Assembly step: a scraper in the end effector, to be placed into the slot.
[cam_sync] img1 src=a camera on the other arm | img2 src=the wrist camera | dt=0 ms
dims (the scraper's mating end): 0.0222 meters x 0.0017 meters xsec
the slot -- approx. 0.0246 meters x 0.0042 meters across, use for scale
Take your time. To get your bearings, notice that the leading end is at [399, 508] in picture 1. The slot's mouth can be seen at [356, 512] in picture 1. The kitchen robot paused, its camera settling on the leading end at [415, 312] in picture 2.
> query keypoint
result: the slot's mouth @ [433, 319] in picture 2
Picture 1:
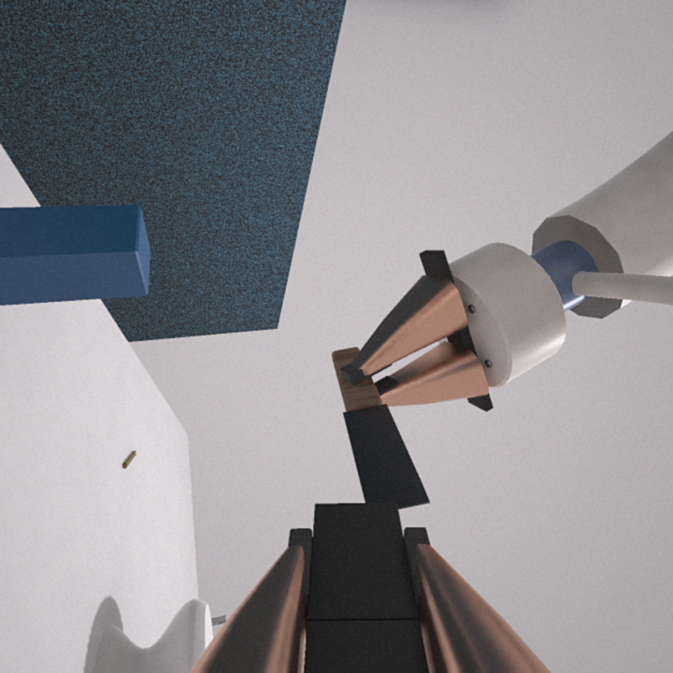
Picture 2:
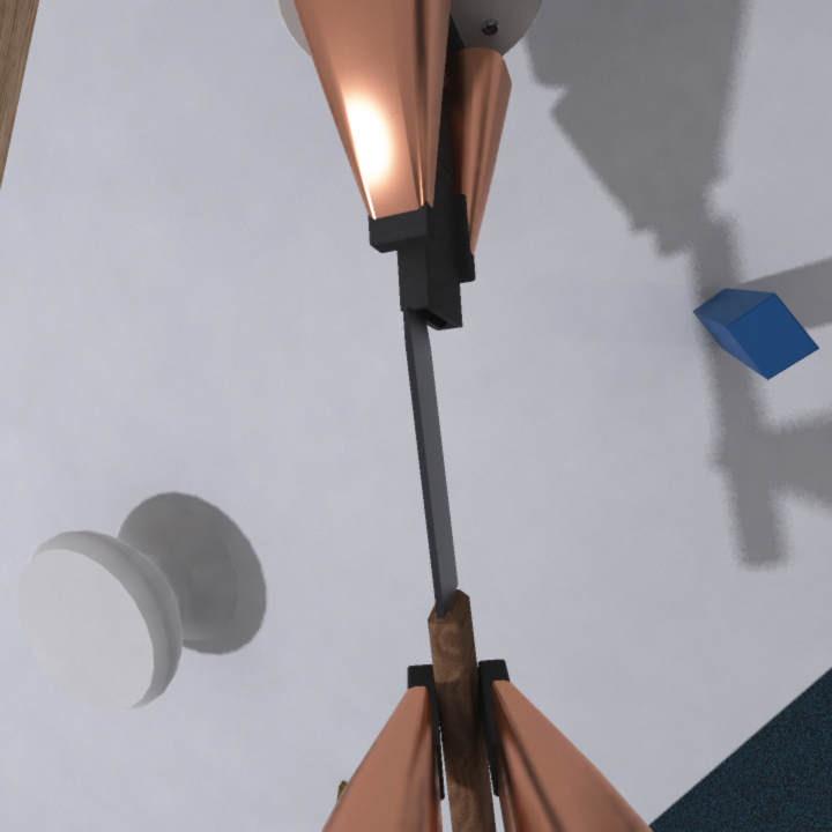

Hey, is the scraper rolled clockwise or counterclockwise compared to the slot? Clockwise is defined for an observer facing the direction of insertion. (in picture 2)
clockwise

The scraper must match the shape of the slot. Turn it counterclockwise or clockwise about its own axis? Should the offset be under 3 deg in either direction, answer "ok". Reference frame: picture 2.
counterclockwise

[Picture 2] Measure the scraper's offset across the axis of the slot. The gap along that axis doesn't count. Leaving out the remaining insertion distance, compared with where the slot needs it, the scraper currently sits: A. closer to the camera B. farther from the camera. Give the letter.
A

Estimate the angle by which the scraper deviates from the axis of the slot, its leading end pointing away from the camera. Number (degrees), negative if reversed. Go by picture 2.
-6

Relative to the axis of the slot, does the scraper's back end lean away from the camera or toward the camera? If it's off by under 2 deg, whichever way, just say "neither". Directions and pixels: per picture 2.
away

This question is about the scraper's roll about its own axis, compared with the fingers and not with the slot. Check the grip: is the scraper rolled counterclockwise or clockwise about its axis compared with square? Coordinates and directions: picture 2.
counterclockwise

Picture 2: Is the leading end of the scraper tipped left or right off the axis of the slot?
left
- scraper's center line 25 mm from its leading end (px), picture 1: [384, 465]
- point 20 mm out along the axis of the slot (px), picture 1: [353, 477]
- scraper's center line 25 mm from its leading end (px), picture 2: [427, 414]
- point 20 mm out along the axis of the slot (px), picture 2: [438, 393]
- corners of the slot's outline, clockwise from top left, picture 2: [409, 310], [425, 308], [455, 326], [441, 328]
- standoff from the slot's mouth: 1.4 mm
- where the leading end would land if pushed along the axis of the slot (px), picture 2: [414, 306]
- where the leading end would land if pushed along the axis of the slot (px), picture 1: [399, 511]

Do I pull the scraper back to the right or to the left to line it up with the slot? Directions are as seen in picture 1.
left

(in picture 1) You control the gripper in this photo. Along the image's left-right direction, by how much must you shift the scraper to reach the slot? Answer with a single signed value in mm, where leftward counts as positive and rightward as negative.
+15.1 mm
